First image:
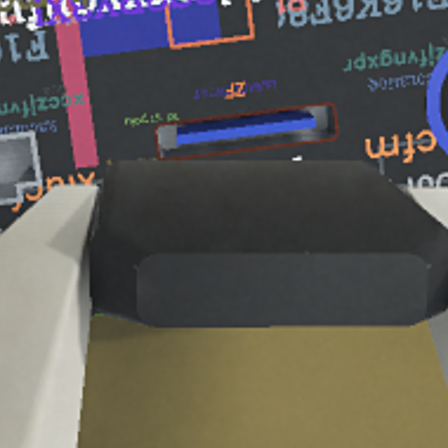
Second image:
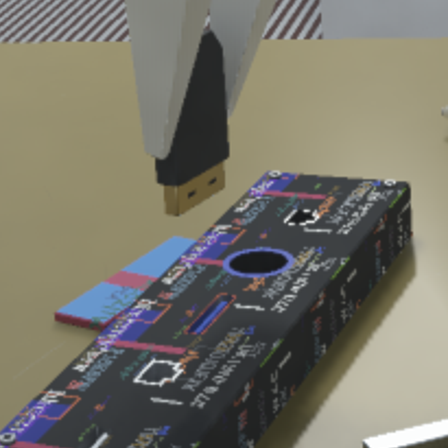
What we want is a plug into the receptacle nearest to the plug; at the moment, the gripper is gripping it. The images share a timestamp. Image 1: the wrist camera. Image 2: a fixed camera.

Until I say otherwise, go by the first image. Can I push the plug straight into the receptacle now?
Not yet. Tilt the plug's back end 2.1 deg left, pivoting on its tip. Turn it 7.6 deg counterclockwise, as seen from its back end. Shift the plug 3.5 mm right. Then push it straight in.
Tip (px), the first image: (233,179)
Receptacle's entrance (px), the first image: (246,132)
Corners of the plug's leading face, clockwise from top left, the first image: (122,159), (345,159), (343,199), (122,199)
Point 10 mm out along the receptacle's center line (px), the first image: (250,142)
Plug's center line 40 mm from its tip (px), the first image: (270,262)
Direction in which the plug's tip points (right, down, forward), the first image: [-0.03, -0.17, 0.99]
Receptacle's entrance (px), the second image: (210,313)
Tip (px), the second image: (196,200)
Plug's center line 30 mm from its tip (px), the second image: (189,101)
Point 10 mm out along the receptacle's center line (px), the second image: (208,283)
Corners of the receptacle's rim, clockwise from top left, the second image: (220,294), (236,296), (201,334), (184,332)
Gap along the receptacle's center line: 37.6 mm
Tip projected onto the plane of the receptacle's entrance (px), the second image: (206,318)
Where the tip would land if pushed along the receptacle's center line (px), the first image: (223,134)
